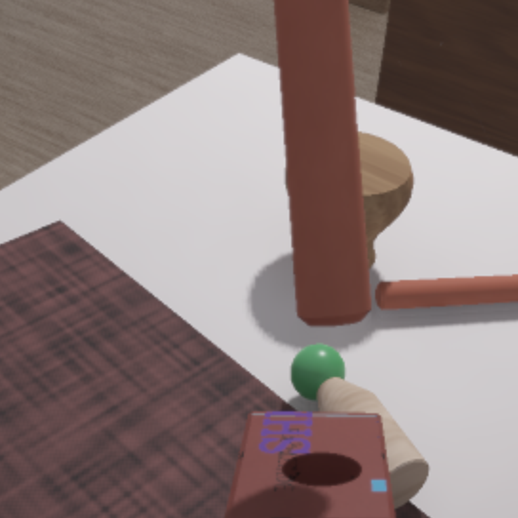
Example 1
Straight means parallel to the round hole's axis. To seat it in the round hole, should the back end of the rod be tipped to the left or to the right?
right

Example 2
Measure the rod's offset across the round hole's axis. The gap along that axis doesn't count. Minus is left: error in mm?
0.9 mm

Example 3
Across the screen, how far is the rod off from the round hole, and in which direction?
0.9 mm to the right

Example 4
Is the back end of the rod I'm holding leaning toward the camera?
No.

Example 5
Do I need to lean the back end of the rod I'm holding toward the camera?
Yes.

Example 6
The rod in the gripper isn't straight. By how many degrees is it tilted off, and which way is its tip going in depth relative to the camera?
8°, tip toward the camera

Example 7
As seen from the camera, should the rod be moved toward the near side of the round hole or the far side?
near

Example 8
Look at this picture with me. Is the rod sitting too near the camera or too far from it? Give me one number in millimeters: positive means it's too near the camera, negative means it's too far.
-1.3 mm
